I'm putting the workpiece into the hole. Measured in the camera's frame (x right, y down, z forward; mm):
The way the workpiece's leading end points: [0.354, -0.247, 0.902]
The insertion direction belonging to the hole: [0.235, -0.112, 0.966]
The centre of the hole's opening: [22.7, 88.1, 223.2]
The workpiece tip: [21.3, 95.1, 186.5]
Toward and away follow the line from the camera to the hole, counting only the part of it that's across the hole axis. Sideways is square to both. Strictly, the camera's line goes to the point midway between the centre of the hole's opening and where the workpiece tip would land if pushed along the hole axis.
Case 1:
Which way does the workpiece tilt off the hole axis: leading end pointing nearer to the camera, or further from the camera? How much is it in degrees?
Nearer, 10 degrees
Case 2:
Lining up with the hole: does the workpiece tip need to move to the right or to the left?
Left
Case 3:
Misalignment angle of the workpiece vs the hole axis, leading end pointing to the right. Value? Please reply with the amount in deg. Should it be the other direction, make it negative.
5
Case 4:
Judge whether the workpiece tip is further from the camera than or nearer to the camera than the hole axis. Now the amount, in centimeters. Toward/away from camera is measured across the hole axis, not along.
Further, 0.11 cm
